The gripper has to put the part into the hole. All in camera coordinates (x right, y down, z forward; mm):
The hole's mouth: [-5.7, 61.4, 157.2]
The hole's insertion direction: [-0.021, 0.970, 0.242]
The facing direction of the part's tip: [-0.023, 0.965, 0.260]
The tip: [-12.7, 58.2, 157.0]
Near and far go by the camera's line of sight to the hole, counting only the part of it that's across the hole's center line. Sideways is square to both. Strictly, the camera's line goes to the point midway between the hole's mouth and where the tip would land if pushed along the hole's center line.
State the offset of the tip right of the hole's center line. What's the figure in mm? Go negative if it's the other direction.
-7.0

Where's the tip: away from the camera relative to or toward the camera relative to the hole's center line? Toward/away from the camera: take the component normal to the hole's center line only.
away

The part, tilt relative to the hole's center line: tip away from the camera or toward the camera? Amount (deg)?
away, 1°
